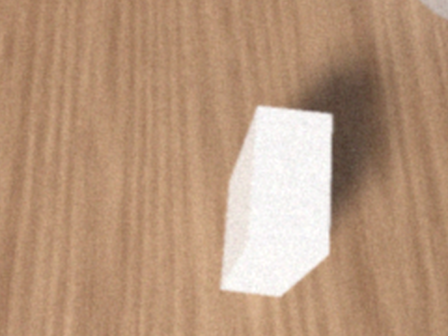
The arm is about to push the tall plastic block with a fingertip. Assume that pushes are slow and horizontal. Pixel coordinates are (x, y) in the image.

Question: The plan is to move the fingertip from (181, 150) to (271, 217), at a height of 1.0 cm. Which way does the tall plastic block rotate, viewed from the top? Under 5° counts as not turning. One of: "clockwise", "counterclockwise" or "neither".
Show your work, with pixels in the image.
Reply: In the image, it goes mostly right.
The center of mass is at (270, 211). Projected to the push's height, it's at (258, 229).
The push's line passes above the center of mass.
Pushing right, above the center of mass, turns it clockwise.
Answer: clockwise
